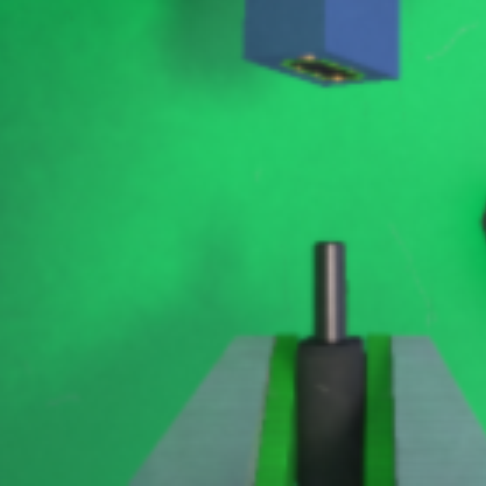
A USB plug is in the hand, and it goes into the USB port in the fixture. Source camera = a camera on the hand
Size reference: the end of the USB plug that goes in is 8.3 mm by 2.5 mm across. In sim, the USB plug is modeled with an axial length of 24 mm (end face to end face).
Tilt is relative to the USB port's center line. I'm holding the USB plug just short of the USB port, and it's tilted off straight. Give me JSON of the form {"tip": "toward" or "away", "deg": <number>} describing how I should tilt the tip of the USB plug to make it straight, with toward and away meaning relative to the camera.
{"tip": "away", "deg": 4.7}

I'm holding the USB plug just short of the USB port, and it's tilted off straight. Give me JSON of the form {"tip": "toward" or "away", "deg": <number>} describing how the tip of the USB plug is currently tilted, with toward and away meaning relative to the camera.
{"tip": "toward", "deg": 4.7}

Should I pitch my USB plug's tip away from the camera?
Yes.

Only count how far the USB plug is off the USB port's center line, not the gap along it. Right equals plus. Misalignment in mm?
0.7 mm
